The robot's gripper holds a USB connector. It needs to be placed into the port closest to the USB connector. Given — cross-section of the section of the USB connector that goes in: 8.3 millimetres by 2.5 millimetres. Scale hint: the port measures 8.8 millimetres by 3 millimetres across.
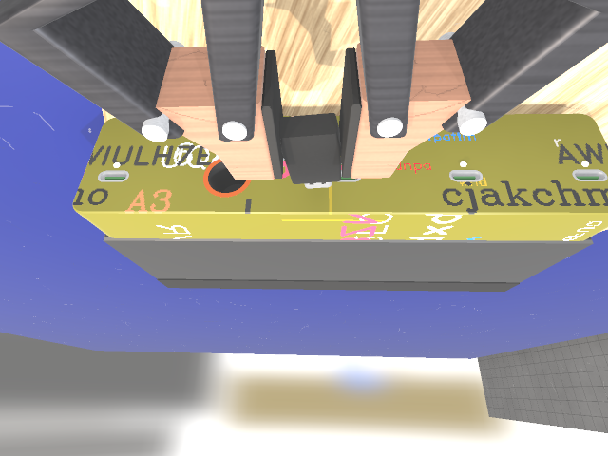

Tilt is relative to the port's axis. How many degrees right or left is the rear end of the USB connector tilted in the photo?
4.1° left.
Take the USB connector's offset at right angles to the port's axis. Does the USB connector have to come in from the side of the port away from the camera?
No
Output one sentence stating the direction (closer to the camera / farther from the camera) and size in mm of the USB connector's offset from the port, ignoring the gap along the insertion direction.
The USB connector is 5.1 mm closer to the camera.
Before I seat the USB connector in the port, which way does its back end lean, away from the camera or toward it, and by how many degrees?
Toward the camera, by 8.8 degrees.
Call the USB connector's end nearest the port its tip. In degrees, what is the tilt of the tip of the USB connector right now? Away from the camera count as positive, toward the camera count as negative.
+8.8°
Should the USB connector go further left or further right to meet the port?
right
